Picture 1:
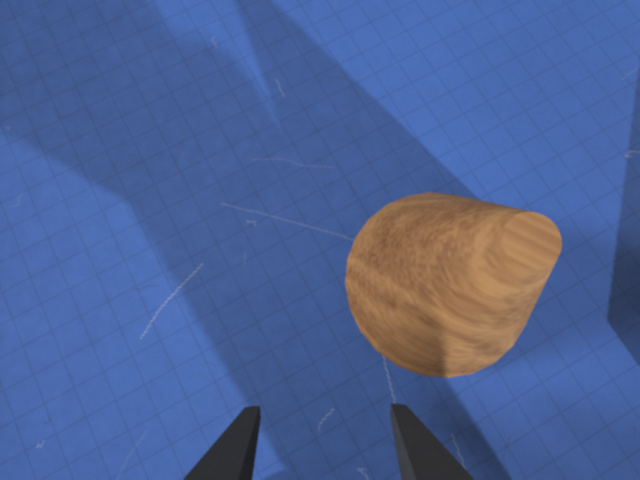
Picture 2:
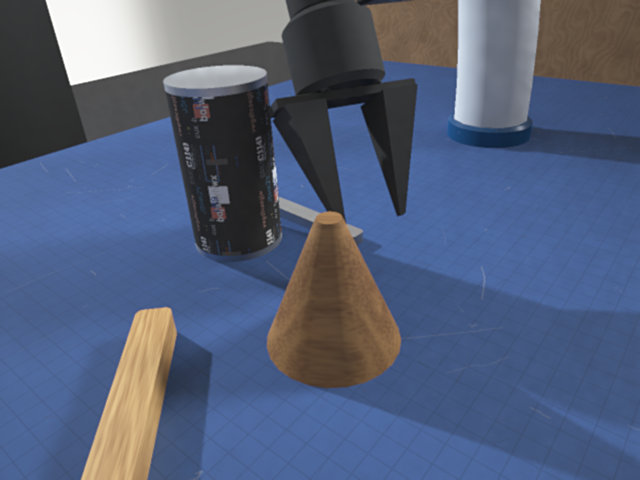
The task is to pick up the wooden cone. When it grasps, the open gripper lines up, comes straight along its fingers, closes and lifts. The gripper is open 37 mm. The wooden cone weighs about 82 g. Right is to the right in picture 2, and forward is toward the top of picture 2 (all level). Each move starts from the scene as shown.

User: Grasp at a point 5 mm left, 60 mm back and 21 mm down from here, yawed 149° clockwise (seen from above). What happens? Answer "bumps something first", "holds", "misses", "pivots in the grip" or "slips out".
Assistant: bumps something first

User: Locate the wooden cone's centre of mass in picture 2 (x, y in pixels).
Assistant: (332, 305)

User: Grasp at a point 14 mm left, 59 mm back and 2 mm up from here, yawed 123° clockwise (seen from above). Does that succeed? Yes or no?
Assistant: No

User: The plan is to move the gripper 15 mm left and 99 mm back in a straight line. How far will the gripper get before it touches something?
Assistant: About 27 mm

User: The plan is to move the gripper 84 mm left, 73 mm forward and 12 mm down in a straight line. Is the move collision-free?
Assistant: No.

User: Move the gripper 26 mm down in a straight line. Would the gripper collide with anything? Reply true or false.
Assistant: false

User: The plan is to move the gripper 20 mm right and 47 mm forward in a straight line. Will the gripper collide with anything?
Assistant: No.
